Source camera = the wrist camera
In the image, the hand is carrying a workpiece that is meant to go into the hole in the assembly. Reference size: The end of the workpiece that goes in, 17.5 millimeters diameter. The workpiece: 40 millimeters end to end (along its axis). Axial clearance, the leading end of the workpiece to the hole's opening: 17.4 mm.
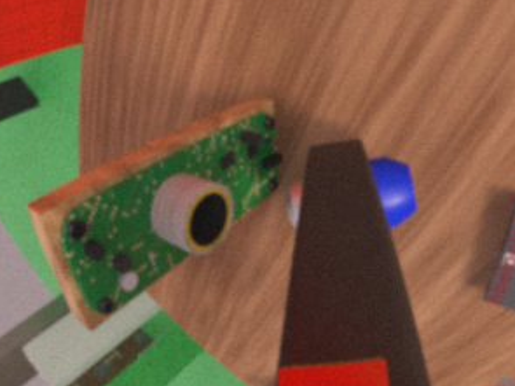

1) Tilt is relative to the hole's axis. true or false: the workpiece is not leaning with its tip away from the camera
true

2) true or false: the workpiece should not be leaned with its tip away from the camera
false

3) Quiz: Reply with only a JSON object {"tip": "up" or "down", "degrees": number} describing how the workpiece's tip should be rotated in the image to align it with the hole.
{"tip": "up", "degrees": 27}

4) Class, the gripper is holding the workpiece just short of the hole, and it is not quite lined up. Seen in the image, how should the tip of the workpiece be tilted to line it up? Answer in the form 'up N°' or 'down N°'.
up 27°

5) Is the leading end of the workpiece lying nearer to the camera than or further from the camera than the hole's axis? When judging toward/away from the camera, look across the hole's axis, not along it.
further

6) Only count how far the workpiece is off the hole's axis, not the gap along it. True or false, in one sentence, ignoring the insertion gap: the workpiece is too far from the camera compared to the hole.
True, it is too far from the camera.

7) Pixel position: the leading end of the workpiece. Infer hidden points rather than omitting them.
(292, 209)

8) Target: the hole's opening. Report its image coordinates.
(209, 219)

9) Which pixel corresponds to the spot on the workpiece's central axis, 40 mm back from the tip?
(412, 187)

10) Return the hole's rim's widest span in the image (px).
56 px

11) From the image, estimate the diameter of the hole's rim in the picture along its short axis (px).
35 px

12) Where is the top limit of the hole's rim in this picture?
(218, 193)

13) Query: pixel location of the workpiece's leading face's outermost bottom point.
(294, 227)

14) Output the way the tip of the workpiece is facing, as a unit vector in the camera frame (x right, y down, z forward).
[-0.95, 0.18, 0.24]

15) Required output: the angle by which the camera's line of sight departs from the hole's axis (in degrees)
51 degrees

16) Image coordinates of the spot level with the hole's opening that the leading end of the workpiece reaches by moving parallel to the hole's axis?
(251, 196)

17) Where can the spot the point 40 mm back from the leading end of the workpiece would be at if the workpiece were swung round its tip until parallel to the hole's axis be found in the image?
(406, 243)

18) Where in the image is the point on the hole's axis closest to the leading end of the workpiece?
(252, 236)

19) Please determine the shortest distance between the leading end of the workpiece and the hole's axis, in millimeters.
22 mm
